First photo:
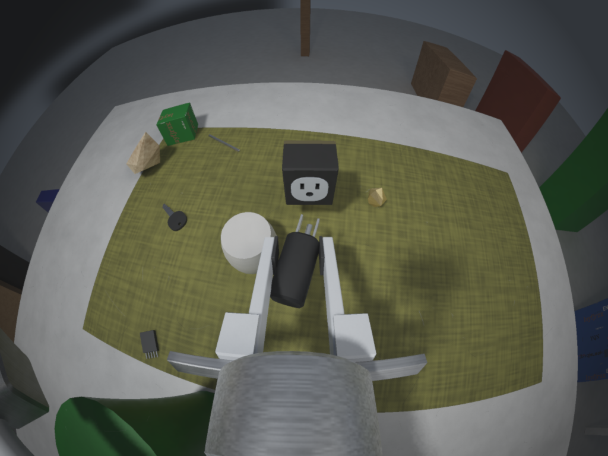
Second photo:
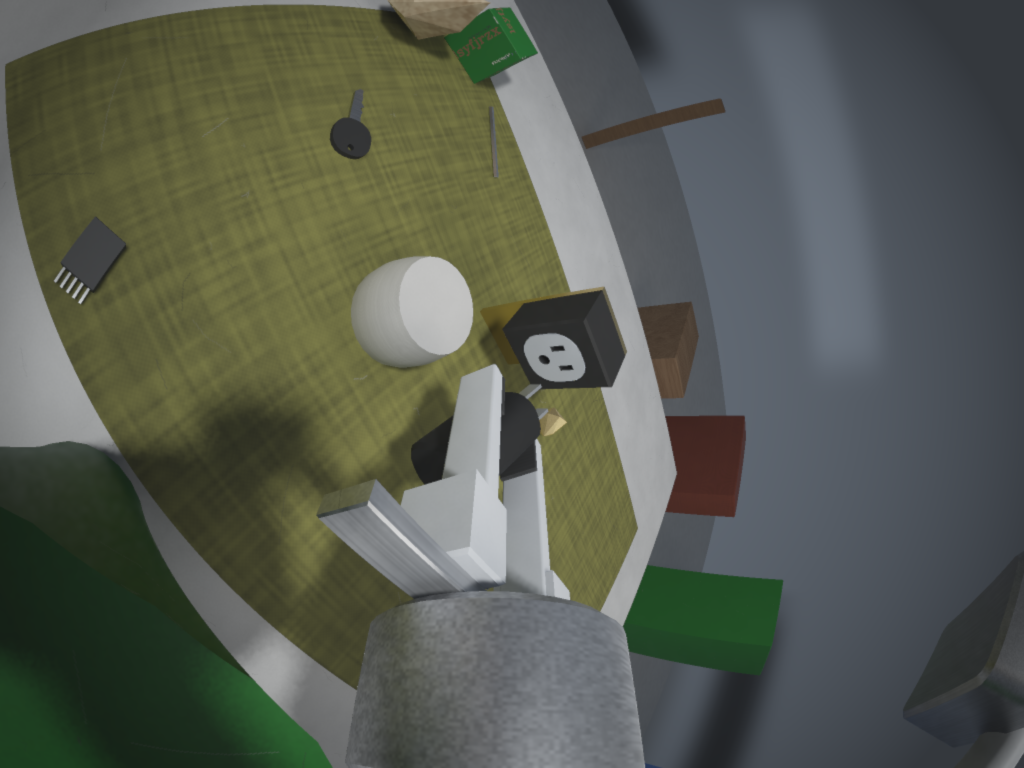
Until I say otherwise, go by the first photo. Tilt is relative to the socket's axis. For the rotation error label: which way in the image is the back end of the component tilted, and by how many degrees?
Left, 16°
